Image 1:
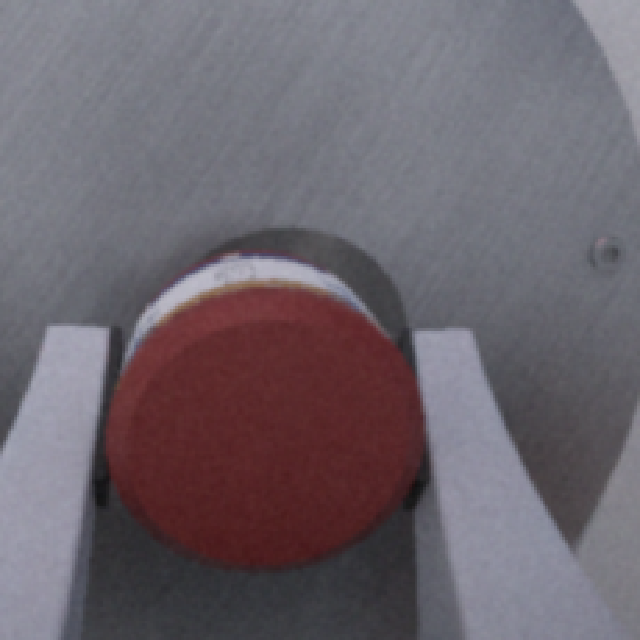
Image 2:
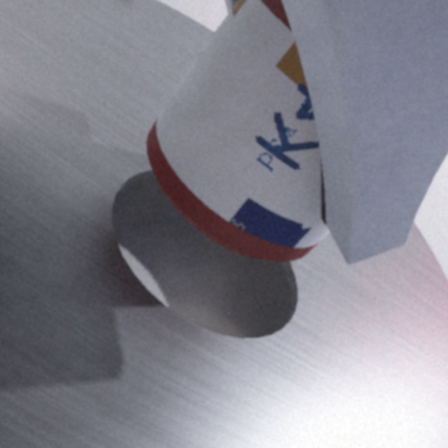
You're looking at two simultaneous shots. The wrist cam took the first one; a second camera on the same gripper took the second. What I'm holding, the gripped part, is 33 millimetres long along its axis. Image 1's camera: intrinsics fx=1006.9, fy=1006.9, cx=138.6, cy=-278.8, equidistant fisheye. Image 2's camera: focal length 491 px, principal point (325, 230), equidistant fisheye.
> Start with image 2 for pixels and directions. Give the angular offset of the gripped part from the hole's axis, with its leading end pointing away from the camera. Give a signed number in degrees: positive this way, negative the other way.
0

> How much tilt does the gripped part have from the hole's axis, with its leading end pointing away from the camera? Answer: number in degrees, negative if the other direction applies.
0

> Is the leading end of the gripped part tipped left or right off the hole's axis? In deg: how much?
0 degrees

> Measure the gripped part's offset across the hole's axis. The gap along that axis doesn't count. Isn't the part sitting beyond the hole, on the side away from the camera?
Yes

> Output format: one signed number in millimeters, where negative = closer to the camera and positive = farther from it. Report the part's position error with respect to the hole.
3.2
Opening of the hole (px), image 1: (283, 346)
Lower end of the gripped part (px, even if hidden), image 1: (252, 360)
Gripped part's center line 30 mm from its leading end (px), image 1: (266, 437)
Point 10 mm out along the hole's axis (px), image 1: (289, 365)
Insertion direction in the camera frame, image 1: [0.06, 0.37, 0.93]
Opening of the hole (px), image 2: (211, 245)
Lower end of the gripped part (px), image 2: (228, 192)
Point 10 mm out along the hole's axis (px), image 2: (248, 200)
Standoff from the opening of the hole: 0.0072 m
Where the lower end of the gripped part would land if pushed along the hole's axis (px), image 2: (203, 224)
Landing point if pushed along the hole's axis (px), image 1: (249, 347)
